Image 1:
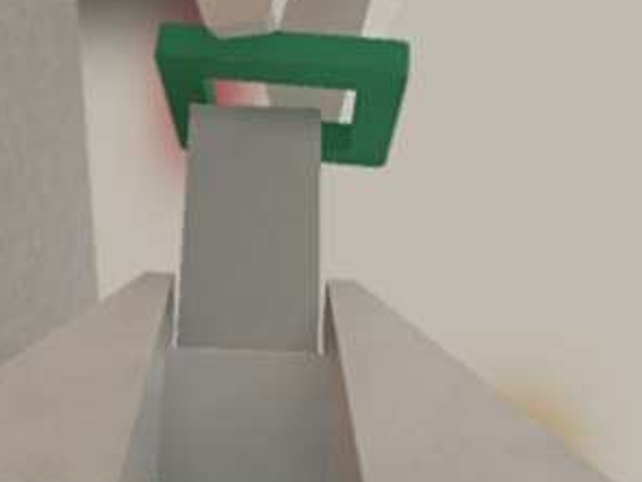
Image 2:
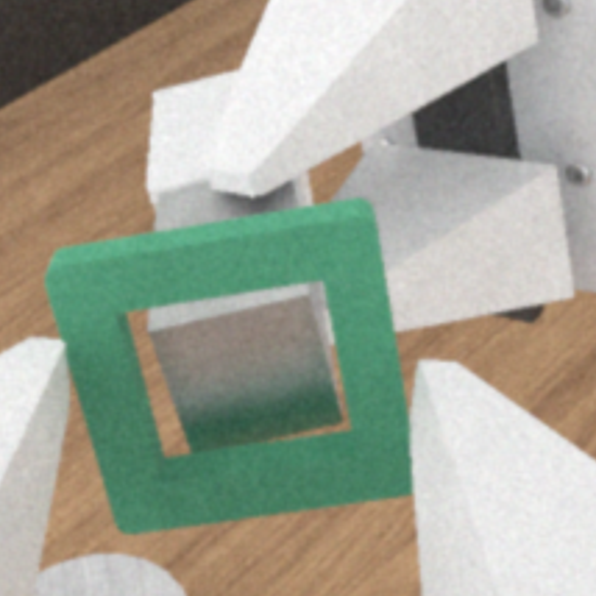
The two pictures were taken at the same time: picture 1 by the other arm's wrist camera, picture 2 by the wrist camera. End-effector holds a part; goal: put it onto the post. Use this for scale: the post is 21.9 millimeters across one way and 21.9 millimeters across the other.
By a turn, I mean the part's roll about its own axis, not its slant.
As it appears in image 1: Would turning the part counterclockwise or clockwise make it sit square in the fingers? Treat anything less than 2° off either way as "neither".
Counterclockwise
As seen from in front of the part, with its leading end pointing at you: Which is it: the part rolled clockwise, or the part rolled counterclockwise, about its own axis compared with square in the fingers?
Clockwise
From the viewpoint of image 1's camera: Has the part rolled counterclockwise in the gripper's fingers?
No
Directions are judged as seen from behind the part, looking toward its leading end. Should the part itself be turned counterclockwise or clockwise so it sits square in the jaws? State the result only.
Clockwise
